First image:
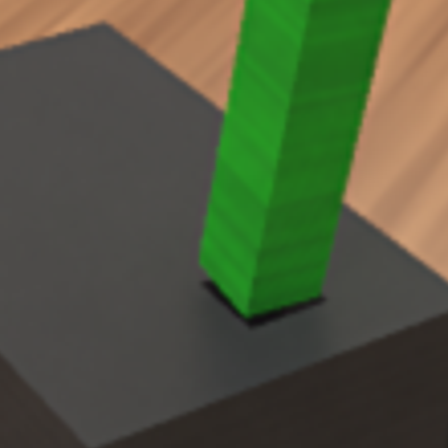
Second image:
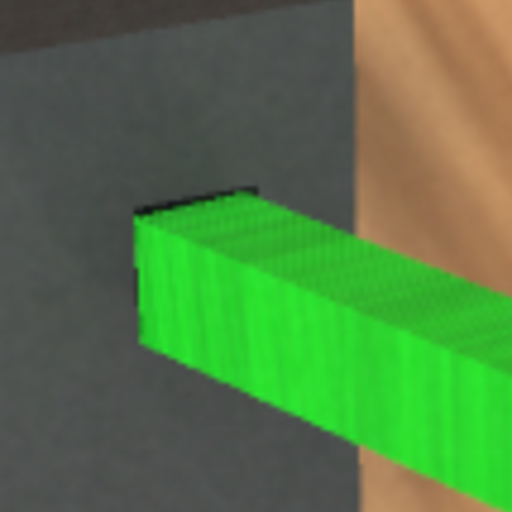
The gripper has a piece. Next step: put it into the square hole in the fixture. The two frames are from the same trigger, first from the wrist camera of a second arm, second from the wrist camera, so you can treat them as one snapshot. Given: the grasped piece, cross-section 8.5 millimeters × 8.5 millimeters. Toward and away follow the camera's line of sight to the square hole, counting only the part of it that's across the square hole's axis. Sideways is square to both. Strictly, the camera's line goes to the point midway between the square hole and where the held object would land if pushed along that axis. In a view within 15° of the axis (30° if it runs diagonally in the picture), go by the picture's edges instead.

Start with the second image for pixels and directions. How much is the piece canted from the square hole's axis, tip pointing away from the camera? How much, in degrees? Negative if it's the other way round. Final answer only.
-3
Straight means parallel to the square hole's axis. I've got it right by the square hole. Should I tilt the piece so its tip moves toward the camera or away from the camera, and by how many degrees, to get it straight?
Tip away from the camera, 3°
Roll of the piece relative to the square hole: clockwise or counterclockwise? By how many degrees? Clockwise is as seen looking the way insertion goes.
Clockwise, 1 degree
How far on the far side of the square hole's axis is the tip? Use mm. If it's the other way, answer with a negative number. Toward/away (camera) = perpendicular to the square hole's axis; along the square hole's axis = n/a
-0.6
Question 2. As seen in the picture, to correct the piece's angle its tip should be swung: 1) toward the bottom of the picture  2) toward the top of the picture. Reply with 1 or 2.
2
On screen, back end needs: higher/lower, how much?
Lower, 8°
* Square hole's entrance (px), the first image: x=264, y=292
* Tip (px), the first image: x=259, y=278
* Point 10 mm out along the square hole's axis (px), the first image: x=267, y=201
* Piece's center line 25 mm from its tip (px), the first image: x=307, y=49
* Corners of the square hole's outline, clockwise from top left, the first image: x=199, y=283, x=275, y=257, x=328, y=300, x=251, y=329
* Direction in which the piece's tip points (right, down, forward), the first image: [-0.16, 0.69, 0.70]
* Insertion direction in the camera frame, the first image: [-0.03, 0.75, 0.66]
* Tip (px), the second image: x=193, y=267
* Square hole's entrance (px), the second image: x=198, y=259
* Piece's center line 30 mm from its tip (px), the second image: x=473, y=387
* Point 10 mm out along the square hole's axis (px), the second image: x=266, y=311
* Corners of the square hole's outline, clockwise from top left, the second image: x=133, y=208, x=257, y=184, x=260, y=309, x=138, y=335
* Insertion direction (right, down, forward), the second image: [-0.51, -0.35, 0.78]
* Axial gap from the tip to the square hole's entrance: 1.1 mm
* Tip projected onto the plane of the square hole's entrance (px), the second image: x=186, y=262
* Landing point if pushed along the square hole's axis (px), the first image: x=258, y=288
